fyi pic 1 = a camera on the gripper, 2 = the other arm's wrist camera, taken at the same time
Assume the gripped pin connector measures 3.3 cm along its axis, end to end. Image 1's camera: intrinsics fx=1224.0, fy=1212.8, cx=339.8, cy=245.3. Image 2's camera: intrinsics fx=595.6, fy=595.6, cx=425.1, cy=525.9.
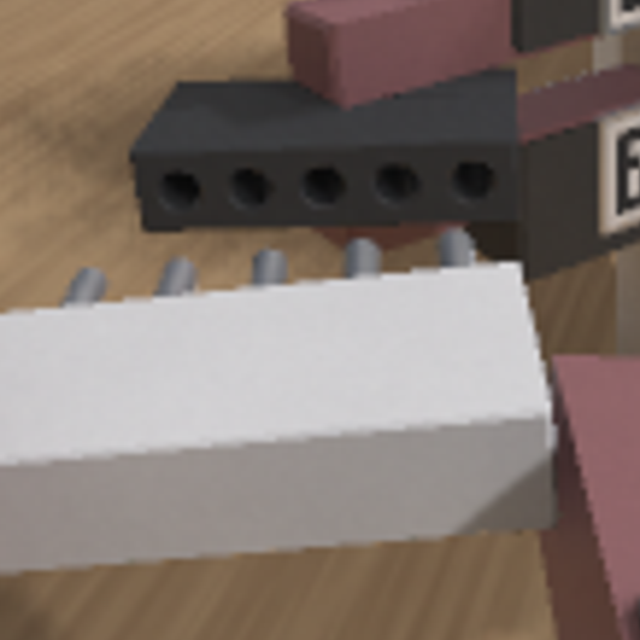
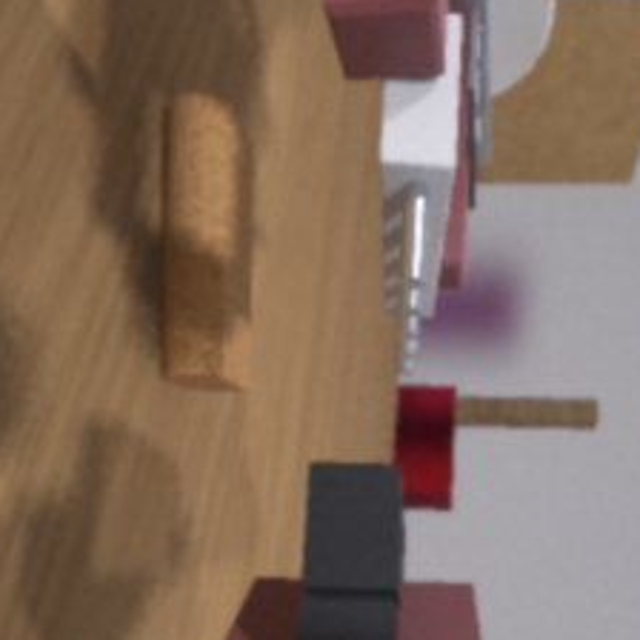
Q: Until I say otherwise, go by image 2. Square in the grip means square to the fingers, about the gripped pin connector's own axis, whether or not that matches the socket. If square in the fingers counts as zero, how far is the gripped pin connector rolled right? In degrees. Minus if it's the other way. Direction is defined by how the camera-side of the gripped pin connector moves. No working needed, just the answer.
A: 10

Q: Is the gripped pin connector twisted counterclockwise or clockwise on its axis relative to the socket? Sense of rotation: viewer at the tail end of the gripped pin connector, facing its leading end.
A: counterclockwise

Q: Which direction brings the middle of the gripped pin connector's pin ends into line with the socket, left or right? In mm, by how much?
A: 4.8 mm left

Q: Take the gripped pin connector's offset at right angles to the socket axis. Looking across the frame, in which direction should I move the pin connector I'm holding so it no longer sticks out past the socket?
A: To the left.

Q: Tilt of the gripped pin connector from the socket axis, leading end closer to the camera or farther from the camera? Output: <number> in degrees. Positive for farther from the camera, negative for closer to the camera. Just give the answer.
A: 5

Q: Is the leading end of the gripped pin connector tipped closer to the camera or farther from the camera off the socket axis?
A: farther

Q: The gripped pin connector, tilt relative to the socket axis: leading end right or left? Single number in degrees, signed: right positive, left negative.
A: -1
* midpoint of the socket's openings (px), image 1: (322, 187)
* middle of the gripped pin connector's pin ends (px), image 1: (270, 264)
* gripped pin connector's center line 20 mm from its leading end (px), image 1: (247, 387)
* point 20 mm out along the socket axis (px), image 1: (294, 275)
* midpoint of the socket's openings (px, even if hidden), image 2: (369, 504)
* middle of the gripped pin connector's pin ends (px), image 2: (407, 335)
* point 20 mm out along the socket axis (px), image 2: (374, 374)
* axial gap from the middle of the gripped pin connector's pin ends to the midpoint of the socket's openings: 26.8 mm
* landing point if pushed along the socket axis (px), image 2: (402, 506)
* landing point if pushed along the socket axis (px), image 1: (313, 147)
